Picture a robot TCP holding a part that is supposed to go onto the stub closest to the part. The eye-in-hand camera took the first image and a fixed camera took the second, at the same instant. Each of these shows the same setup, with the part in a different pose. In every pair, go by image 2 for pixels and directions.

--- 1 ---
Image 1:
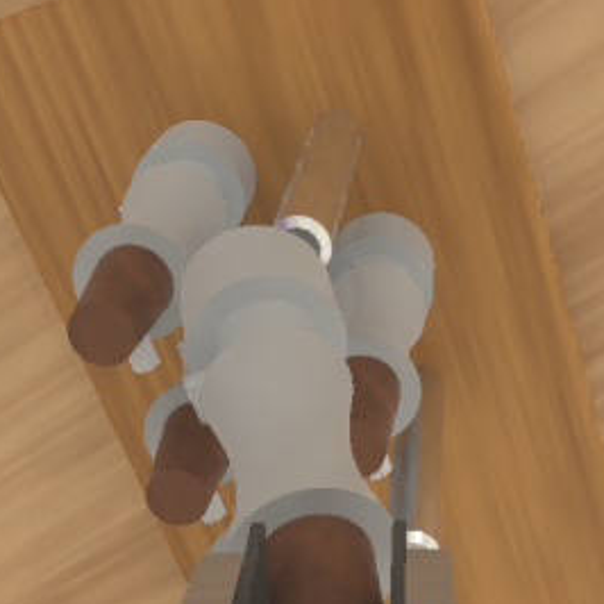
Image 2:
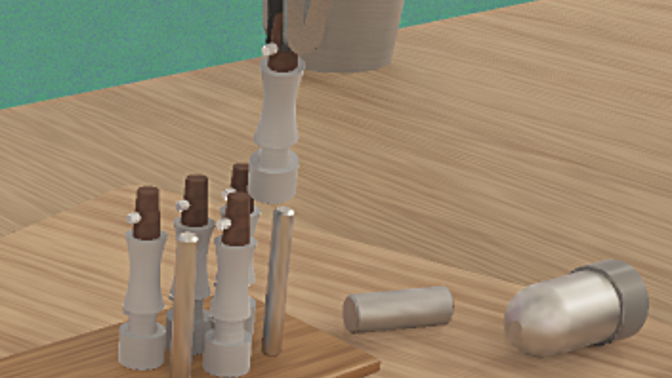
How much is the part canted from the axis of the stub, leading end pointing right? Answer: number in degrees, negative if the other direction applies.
0
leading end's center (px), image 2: (271, 190)
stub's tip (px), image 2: (284, 209)

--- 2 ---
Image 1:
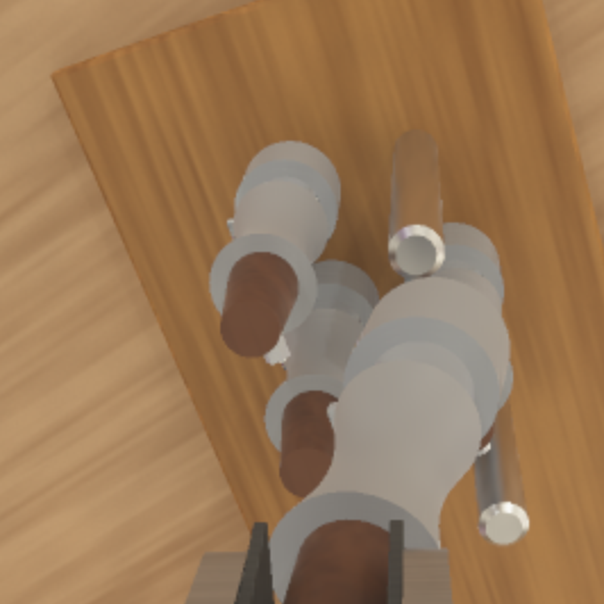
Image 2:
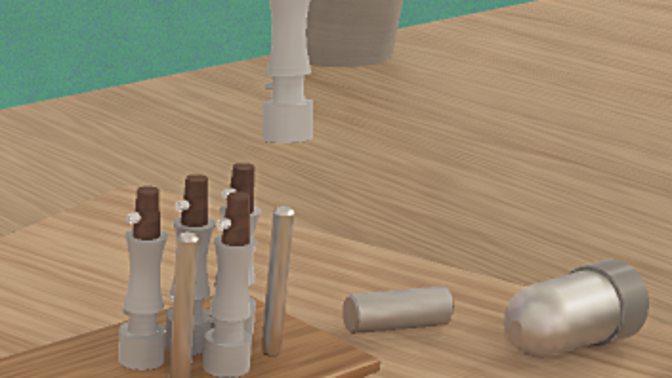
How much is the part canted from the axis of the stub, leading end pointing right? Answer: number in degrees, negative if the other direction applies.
4
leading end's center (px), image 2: (287, 139)
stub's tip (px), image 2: (284, 209)
